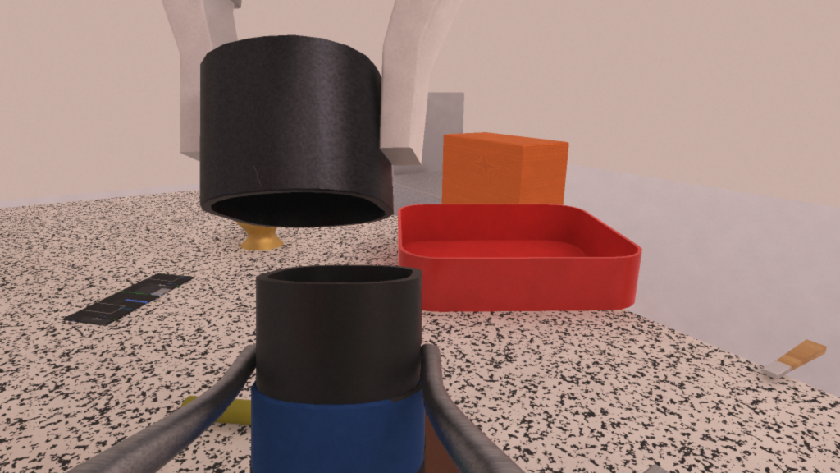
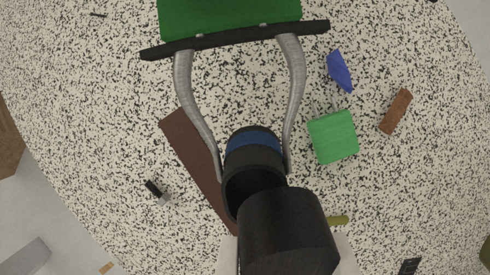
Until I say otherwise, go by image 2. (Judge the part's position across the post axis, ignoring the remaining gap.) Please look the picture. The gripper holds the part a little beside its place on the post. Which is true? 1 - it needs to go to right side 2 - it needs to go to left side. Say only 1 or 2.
2
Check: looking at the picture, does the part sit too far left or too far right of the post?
Too far right
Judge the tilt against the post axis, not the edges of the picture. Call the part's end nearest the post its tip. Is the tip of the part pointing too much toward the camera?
Yes
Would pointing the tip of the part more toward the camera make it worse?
Yes
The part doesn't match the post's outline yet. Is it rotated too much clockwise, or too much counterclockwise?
It's rotated too much clockwise.
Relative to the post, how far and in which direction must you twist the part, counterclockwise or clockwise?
Twist it 6° counterclockwise.
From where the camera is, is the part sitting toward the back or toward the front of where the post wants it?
back
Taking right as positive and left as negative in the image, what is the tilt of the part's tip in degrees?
-4°
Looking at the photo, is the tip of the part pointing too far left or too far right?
It's pointing too far left.
